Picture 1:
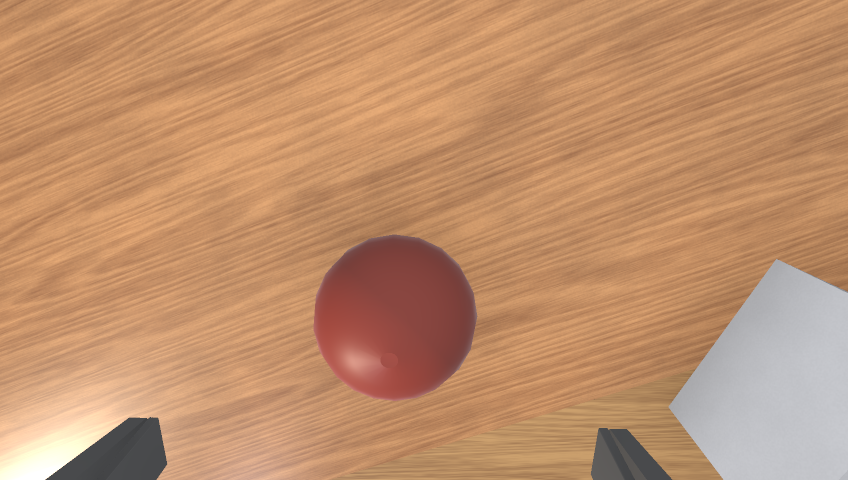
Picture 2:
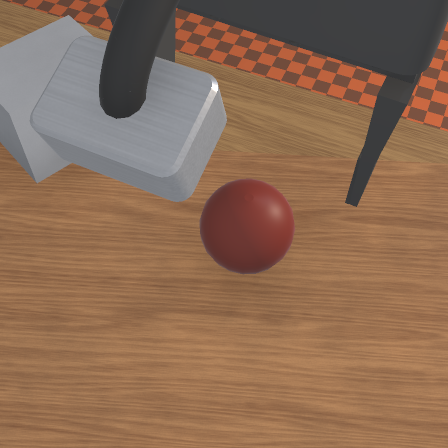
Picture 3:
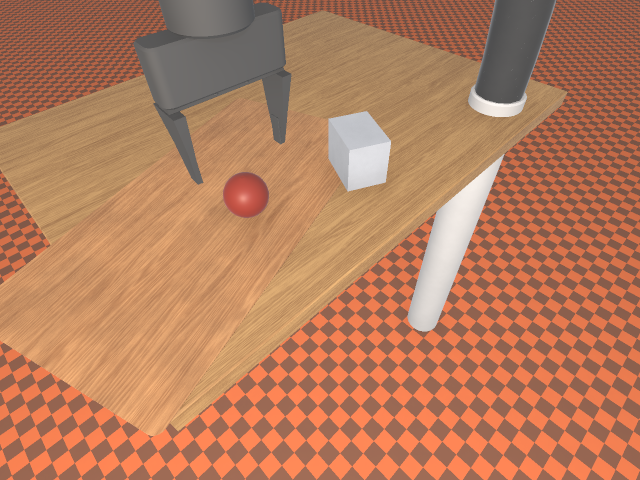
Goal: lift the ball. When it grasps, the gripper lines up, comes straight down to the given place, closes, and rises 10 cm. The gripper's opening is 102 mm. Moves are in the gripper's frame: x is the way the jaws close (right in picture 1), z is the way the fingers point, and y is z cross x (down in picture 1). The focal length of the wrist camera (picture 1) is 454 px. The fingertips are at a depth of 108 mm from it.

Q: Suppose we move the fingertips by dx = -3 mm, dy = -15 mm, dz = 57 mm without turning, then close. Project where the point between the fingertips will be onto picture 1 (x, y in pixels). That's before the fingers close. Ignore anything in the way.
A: [385, 286]

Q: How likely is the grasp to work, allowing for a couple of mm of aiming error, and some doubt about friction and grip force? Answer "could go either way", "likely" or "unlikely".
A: likely

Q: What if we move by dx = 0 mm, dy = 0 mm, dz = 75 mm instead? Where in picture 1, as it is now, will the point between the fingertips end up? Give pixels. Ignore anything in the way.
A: [398, 304]
